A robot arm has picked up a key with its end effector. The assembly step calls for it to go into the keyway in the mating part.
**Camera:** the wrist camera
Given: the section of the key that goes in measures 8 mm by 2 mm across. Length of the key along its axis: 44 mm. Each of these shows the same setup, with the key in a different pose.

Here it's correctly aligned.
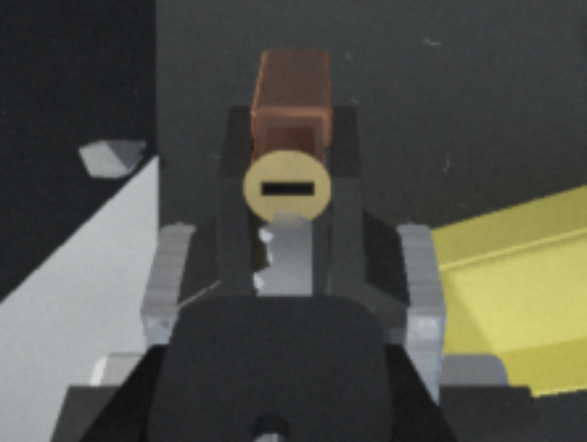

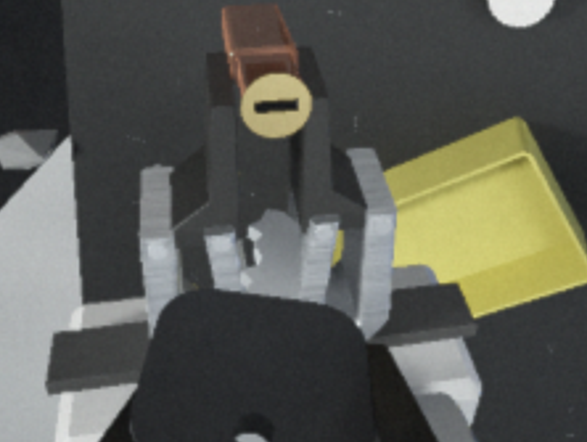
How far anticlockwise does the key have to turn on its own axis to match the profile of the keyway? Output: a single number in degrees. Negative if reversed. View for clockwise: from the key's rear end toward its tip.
9.7

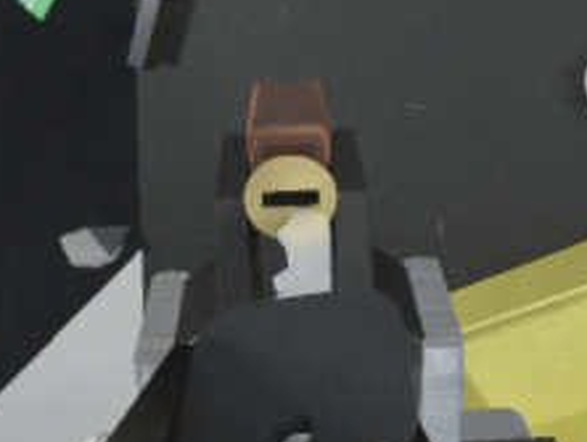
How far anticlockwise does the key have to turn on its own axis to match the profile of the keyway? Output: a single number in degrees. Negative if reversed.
-8.6

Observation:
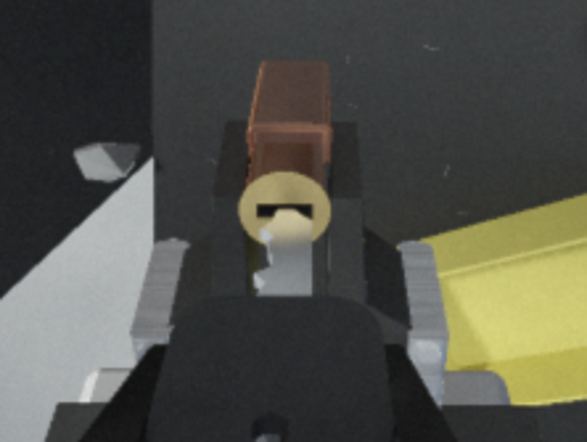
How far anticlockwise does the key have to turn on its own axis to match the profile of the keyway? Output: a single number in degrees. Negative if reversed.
0.0

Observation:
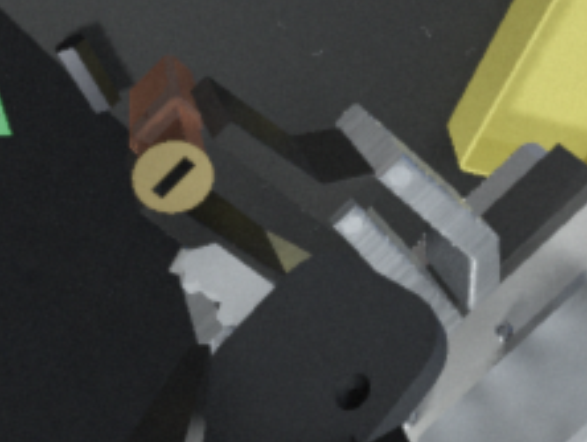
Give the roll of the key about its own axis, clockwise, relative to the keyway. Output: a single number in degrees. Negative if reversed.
12.2

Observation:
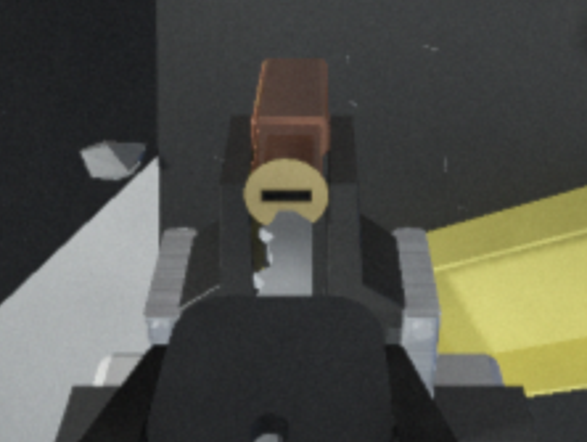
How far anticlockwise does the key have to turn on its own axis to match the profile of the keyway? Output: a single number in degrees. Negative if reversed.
0.0

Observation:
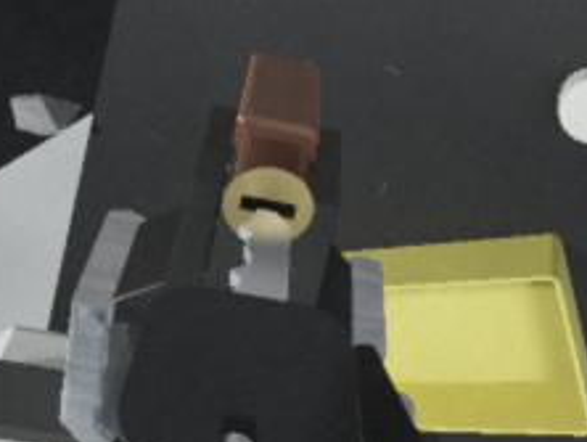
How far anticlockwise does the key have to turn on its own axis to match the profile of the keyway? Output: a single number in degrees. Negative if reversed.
0.0

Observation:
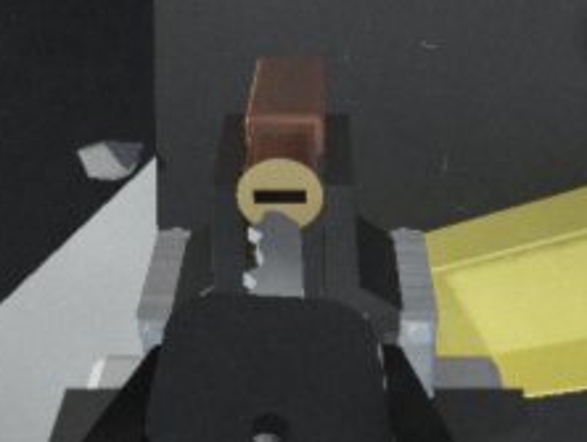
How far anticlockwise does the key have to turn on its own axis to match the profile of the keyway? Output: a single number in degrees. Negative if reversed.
6.7
